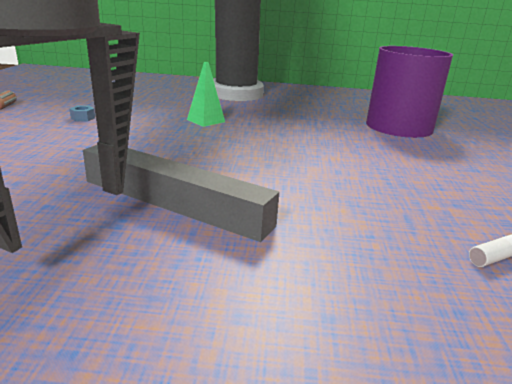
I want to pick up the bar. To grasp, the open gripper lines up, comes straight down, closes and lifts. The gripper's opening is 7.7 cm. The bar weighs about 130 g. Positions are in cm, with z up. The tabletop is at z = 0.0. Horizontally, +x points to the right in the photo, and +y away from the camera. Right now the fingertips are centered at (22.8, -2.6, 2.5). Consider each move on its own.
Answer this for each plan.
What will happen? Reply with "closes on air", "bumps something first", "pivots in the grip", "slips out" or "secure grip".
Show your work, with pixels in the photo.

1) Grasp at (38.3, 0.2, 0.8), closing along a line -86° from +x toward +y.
Open fingertips: (288, 202) and (304, 257)
Their height above the table: 0.8 cm
Way in: clear.
Between the pads: nothing. They close 0.5 cm to the side of it.
Answer: closes on air

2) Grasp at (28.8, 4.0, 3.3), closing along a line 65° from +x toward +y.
Open fingertips: (144, 187) and (200, 153)
Their height above the table: 3.3 cm
Way in: clear.
Between the pads: nothing. They close 0.2 cm short of it.
Answer: closes on air

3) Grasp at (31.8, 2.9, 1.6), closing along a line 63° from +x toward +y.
Open fingertips: (182, 217) and (235, 179)
Their height above the table: 1.6 cm
Way in: clear.
The fingers overlap it by 1.5 cm from their tips.
Width at the pads: 2.6 cm
Once gripped, the pads press on it head-on.
Weight: about 130 g
Center of mass: (174, 186), 3.6 cm horizontally from the middle of where it's gripped
The pads can hold that.
Answer: secure grip

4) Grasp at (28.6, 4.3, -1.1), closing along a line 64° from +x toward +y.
Open fingertips: (145, 237) and (199, 198)
Their height above the table: -1.1 cm
Way in: a finger hits the table at (206, 188).
Answer: bumps something first

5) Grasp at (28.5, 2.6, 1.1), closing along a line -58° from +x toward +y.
Open fingertips: (152, 183) and (190, 224)
Their height above the table: 1.1 cm
Way in: a finger hits the bar at (143, 163).
Answer: bumps something first

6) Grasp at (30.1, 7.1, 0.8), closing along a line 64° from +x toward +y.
Open fingertips: (170, 198) and (218, 167)
Their height above the table: 0.8 cm
Way in: a finger hits the bar at (175, 175).
Answer: bumps something first
